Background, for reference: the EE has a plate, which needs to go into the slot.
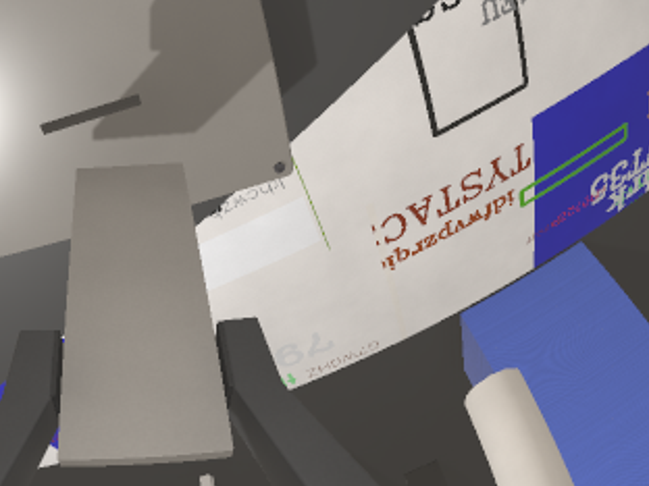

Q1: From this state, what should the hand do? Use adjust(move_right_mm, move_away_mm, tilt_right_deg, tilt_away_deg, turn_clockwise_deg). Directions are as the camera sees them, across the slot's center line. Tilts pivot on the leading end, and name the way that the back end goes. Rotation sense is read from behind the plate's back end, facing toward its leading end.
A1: adjust(-12.0, -13.7, 1, -2, -15)
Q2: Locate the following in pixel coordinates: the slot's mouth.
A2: (90, 114)
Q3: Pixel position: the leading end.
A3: (129, 170)
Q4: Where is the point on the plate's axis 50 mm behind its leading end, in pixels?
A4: (136, 286)
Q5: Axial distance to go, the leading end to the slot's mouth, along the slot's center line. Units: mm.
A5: 13.0 mm
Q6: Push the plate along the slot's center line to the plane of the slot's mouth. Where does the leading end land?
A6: (127, 149)
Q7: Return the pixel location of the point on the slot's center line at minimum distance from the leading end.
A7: (89, 134)
